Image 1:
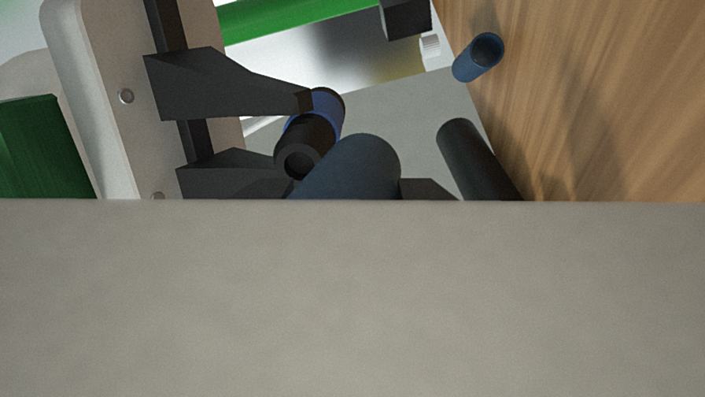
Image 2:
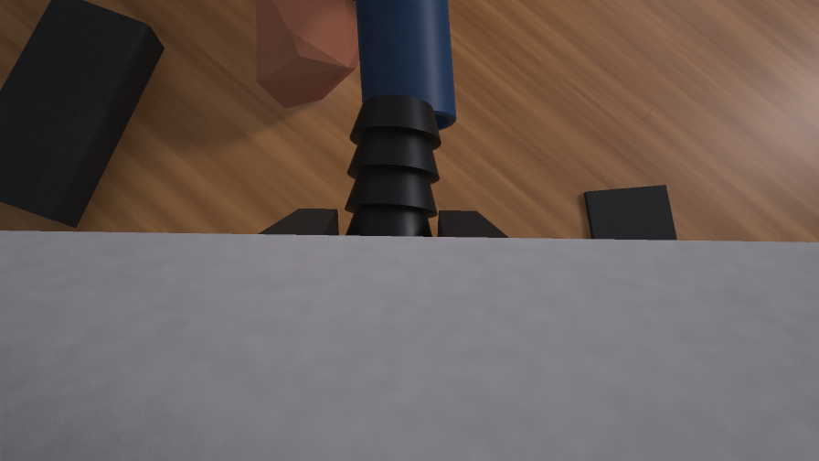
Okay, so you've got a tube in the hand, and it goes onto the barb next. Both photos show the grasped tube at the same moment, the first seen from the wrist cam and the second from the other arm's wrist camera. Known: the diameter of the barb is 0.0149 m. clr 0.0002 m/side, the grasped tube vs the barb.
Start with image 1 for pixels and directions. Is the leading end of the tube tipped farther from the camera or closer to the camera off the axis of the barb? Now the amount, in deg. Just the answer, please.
Farther, 5 degrees
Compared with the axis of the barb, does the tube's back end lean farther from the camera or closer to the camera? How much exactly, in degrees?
Closer, 5 degrees
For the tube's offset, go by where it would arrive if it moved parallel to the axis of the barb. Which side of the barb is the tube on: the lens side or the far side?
the lens side
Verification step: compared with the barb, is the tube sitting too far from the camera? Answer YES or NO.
NO
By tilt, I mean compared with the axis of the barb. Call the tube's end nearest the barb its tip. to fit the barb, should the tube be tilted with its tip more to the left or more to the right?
left
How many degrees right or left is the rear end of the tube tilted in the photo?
7° left.
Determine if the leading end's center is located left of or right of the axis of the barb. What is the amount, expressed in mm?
Right, 14.9 mm
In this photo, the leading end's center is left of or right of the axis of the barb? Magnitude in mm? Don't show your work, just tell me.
Right, 14.9 mm
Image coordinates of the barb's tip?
(299, 166)
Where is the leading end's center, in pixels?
(362, 171)
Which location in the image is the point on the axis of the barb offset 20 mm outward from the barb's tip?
(284, 201)
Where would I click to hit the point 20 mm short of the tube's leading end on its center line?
(351, 196)
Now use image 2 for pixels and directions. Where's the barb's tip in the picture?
(397, 108)
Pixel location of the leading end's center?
(410, 124)
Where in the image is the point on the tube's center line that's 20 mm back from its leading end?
(403, 23)
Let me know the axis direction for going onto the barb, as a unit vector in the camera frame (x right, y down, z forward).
[-0.06, 0.99, -0.12]
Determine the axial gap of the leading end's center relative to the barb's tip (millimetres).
2.6 mm
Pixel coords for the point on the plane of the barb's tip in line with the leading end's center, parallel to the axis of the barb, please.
(409, 137)
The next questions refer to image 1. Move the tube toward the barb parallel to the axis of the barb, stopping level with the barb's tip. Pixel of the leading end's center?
(362, 167)
